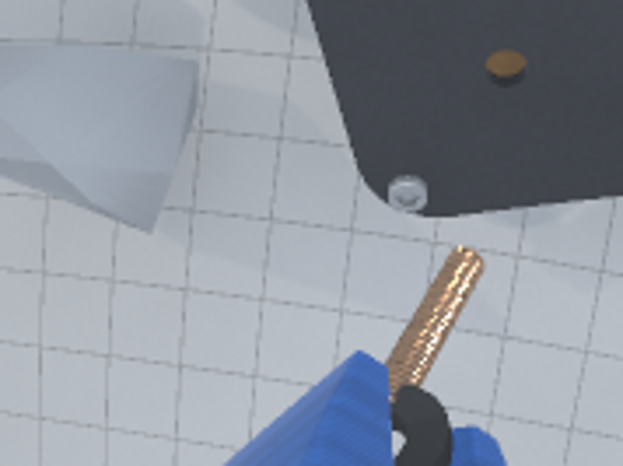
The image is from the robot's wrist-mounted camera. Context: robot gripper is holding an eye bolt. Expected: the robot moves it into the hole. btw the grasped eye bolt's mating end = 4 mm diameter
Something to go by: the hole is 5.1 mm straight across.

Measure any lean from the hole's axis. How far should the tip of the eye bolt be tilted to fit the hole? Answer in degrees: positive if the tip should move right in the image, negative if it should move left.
-18.6°

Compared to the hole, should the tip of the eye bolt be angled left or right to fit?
Left.

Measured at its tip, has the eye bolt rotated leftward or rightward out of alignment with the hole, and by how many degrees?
Rightward, 18.6°

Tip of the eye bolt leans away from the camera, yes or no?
Yes

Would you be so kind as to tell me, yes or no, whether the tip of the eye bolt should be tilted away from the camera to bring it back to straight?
No

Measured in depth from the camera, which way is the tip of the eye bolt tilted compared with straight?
Away from the camera

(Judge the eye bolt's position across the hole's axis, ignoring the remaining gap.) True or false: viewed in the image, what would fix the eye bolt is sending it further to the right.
True

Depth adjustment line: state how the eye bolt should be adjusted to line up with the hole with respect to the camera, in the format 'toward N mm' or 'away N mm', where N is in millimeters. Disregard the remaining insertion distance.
toward 6.7 mm
